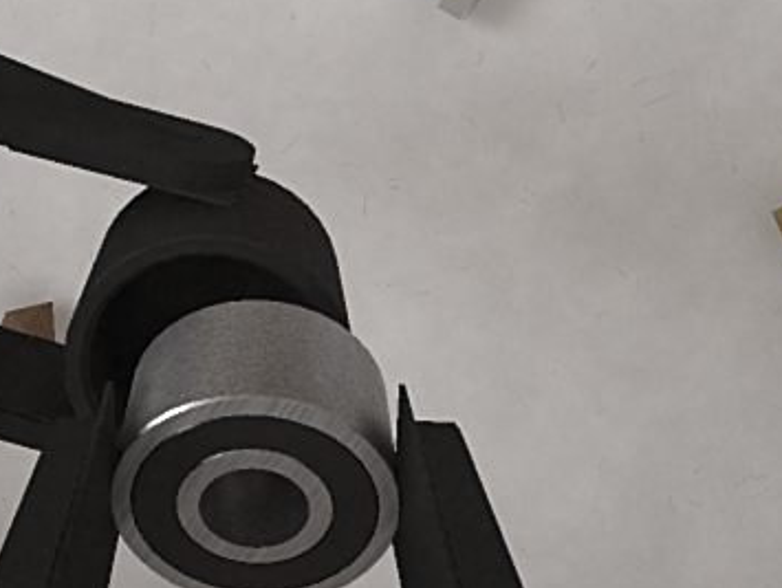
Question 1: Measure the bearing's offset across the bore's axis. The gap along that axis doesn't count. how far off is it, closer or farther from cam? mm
closer, 0.7 mm
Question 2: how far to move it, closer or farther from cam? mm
farther, 0.7 mm
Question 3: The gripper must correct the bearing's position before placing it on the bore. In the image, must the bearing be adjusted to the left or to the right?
To the left
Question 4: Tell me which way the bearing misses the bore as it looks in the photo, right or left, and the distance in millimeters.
Right, 6.5 millimeters
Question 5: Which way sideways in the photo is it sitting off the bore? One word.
right
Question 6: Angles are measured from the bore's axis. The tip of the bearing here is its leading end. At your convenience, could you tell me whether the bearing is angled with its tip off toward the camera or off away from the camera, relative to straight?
Toward
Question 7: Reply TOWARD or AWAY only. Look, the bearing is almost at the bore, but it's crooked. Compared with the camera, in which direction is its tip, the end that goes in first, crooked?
TOWARD
